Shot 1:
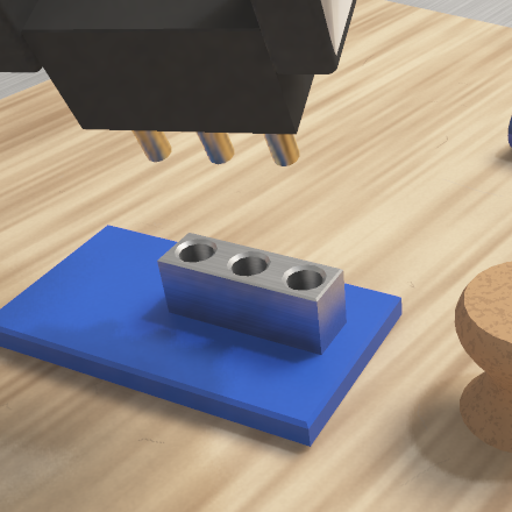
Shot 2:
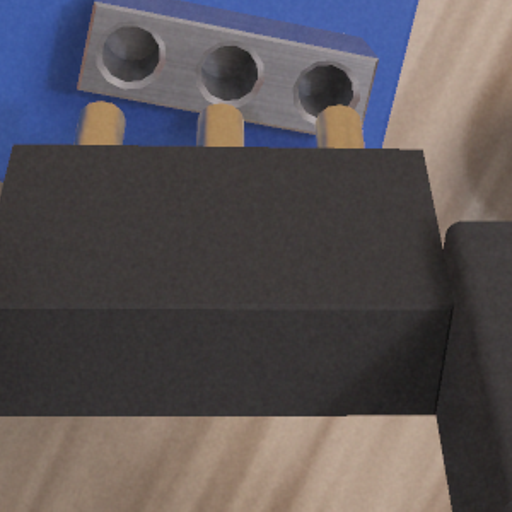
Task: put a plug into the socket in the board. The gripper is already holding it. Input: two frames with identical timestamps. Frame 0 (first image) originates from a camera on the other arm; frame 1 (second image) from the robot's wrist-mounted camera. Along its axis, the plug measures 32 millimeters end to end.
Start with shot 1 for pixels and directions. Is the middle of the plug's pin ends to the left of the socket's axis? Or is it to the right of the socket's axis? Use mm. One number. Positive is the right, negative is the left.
-2
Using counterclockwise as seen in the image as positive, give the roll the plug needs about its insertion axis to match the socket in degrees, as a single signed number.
-11.8
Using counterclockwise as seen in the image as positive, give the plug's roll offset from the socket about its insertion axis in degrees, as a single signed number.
11.8
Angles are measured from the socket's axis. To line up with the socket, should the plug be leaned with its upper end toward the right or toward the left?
Its upper end should be leaned toward the right.
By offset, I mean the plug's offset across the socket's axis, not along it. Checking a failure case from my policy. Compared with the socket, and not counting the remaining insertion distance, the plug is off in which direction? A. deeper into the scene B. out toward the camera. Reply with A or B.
A
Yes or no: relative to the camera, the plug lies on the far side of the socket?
Yes
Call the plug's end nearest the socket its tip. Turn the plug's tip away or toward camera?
toward
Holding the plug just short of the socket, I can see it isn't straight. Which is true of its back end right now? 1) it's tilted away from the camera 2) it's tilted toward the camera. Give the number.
2
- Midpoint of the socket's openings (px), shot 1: [248, 263]
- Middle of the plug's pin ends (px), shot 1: [221, 153]
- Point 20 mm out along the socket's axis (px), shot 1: [235, 169]
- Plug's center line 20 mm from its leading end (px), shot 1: [180, 65]
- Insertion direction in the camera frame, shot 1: [0.03, 0.77, 0.64]
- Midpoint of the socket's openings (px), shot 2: [230, 74]
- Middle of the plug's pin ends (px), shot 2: [220, 121]
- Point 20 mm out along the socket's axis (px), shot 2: [242, 120]
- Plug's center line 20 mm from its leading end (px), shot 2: [218, 258]
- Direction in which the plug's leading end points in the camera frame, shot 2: [-0.05, -0.56, 0.83]
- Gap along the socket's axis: 22 mm
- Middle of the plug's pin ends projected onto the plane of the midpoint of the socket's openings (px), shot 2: [210, 70]
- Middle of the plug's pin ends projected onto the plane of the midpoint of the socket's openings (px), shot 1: [238, 260]
